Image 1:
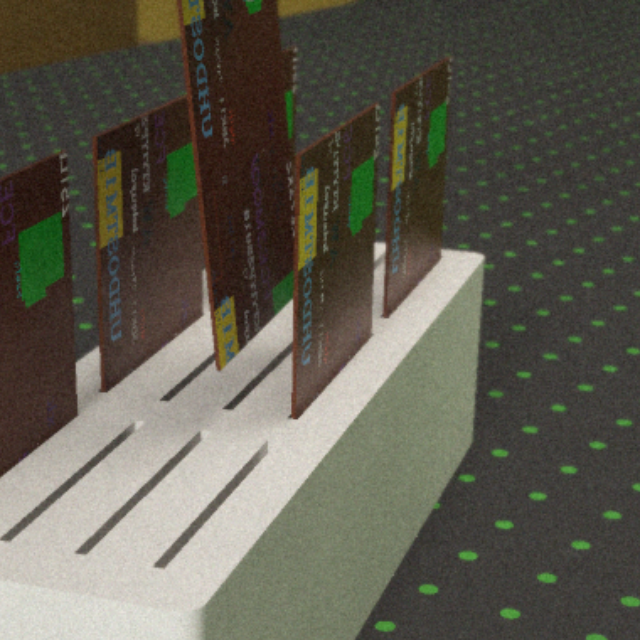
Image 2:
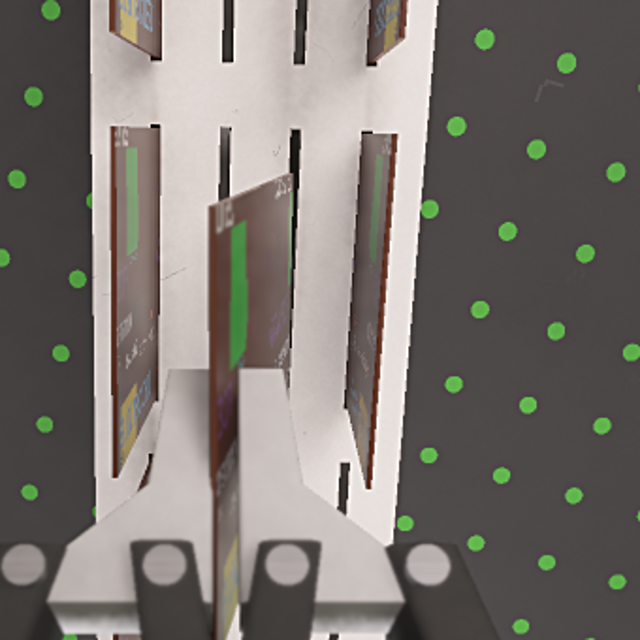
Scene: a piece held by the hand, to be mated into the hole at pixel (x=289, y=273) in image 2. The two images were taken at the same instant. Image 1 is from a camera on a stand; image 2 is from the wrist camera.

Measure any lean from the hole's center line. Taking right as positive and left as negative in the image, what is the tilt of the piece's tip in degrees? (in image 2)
6°

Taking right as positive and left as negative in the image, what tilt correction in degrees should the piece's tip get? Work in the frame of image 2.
-6°

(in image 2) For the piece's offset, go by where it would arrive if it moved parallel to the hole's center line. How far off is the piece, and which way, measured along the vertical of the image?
7.3 mm toward the bottom

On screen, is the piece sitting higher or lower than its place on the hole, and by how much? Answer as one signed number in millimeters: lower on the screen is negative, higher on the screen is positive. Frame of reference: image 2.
-7.3 mm

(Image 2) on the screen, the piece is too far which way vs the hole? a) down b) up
a

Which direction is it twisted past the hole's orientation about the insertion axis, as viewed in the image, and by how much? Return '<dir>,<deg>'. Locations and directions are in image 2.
counterclockwise,2

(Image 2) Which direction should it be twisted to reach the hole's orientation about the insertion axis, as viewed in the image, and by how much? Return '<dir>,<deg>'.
clockwise,2
